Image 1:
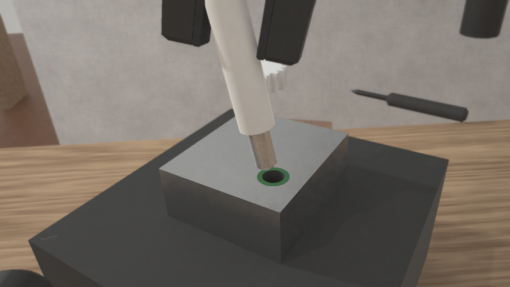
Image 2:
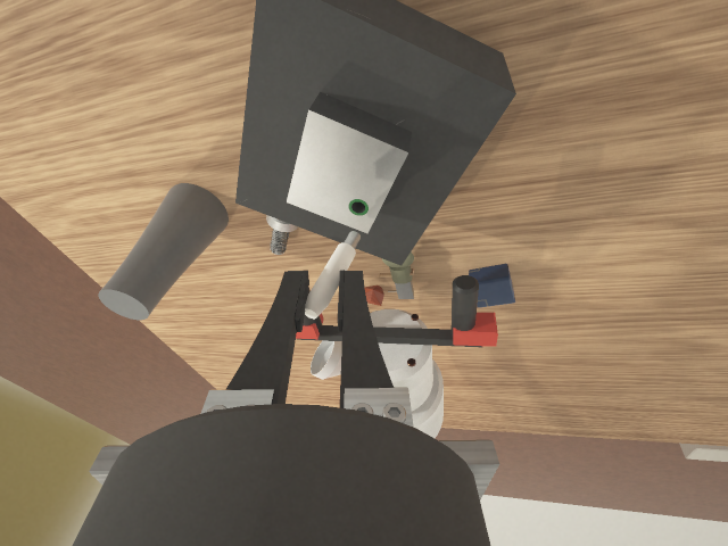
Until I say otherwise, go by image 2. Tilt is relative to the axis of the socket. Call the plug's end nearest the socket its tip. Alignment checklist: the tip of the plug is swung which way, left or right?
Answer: right

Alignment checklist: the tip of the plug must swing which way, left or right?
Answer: left

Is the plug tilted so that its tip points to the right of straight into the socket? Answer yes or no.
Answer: yes

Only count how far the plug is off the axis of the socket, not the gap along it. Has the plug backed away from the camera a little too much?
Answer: Yes

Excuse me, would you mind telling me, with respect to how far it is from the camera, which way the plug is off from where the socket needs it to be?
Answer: Too far from the camera

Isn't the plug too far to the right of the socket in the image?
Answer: Yes

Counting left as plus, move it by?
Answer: 2.0 mm

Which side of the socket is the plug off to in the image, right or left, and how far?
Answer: Right, 2.0 mm
